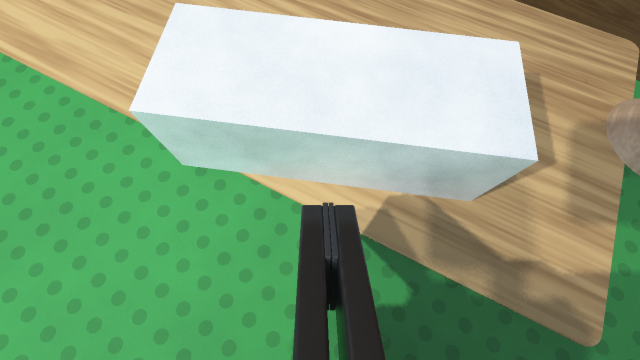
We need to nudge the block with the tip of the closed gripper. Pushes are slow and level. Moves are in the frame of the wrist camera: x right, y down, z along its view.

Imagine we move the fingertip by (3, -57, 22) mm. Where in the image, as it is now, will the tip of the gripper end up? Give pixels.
(333, 92)

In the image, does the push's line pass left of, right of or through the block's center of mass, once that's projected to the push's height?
Through it

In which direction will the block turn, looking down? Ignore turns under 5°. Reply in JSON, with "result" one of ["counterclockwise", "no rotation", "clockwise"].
{"result": "no rotation"}

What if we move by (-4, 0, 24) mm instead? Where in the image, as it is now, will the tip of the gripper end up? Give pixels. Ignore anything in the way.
(317, 219)
